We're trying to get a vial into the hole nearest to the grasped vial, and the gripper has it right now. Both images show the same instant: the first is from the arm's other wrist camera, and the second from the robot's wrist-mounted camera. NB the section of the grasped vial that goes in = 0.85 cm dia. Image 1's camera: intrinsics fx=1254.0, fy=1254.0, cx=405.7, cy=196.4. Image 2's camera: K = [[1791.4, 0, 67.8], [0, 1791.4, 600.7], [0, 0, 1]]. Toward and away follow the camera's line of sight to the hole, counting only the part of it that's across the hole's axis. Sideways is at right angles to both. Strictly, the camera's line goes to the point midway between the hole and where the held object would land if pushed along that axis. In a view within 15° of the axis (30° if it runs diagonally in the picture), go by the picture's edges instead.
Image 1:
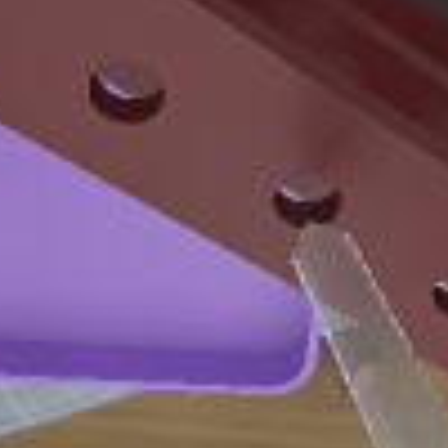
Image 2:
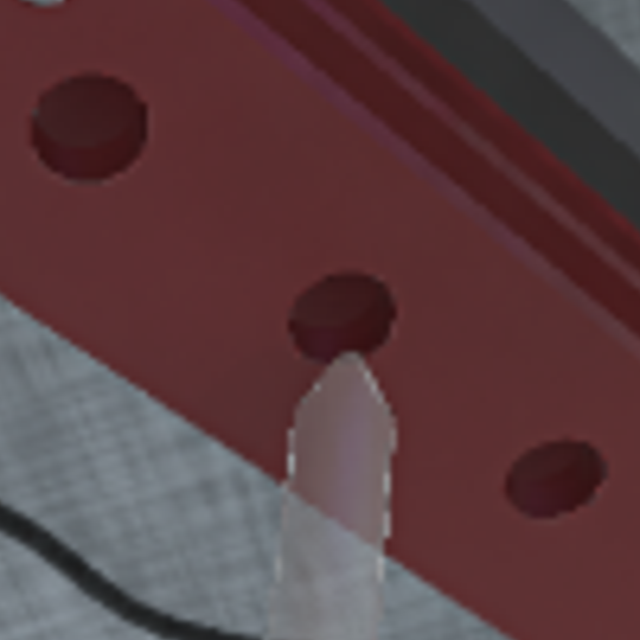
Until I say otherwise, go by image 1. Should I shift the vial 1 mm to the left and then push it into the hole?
Not yet. Swing the vial's tail end 13° to the left and 11° further from the camera, pivoting on its leading end. Then make that move, and guide it straight in.
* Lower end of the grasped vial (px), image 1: [311, 229]
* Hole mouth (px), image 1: [307, 201]
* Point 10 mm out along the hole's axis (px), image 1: [308, 246]
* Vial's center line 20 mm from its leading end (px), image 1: [347, 300]
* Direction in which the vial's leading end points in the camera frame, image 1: [-0.29, -0.43, 0.86]
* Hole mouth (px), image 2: [342, 321]
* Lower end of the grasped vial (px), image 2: [349, 360]
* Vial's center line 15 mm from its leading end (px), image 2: [337, 487]
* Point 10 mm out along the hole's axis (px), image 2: [363, 385]
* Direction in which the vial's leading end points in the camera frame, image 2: [0.16, -0.78, 0.60]
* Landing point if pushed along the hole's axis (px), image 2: [337, 321]
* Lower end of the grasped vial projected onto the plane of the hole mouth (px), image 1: [311, 201]

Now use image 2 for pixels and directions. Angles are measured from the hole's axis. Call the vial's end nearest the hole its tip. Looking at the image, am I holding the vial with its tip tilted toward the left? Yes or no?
No
